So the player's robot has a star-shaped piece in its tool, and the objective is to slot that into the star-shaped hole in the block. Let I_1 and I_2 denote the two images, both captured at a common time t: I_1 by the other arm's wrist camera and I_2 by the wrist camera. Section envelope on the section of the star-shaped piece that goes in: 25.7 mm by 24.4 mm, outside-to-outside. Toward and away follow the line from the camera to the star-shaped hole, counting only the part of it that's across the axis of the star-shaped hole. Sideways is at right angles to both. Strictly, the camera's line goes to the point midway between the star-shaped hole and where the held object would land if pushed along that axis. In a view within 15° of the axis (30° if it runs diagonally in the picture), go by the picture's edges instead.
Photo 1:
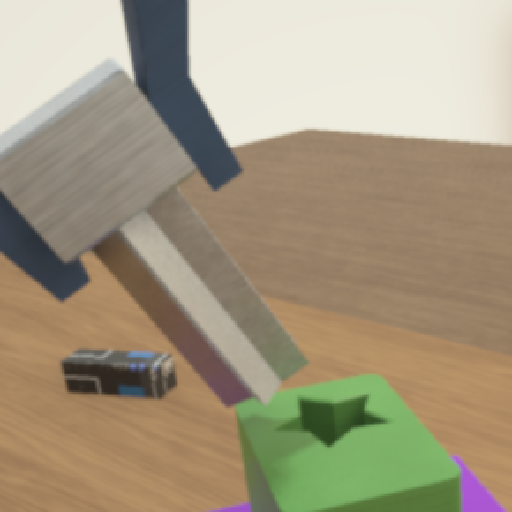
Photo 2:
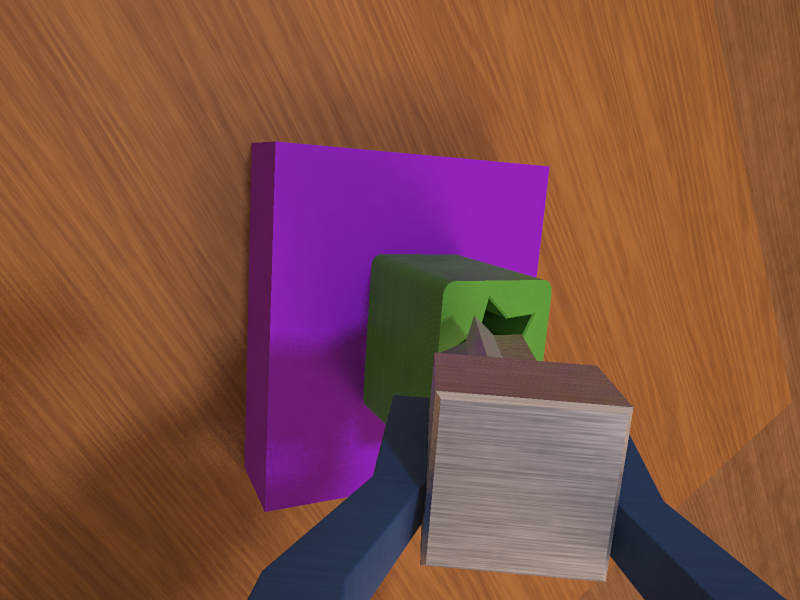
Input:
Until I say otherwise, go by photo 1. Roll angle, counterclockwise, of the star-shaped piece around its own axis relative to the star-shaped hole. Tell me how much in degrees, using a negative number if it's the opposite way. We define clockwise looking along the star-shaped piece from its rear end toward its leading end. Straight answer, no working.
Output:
0
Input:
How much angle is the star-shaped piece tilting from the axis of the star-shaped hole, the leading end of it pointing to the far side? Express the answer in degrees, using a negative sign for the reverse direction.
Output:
6
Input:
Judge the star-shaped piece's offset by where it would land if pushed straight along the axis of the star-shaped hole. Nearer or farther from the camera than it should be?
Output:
nearer
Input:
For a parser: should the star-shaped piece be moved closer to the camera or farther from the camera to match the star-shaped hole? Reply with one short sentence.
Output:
It should be moved farther from the camera.
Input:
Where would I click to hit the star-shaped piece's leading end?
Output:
(268, 377)
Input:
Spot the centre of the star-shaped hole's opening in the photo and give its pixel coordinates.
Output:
(331, 416)
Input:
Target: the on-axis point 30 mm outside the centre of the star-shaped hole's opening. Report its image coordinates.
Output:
(321, 312)
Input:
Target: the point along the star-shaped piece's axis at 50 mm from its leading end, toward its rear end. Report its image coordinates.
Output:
(146, 224)
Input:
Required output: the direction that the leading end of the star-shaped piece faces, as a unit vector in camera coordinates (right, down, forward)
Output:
[0.49, 0.70, 0.52]
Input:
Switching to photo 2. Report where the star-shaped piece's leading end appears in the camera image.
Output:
(483, 356)
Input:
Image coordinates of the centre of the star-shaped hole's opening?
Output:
(497, 344)
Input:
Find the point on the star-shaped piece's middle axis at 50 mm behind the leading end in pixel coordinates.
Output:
(502, 420)
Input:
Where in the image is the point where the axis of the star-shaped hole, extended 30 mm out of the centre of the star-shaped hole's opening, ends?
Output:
(554, 372)
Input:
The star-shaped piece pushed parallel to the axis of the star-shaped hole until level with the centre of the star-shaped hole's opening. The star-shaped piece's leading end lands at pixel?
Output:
(459, 343)
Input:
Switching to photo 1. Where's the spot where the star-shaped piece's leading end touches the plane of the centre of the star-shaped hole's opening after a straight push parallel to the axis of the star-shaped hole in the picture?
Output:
(275, 425)
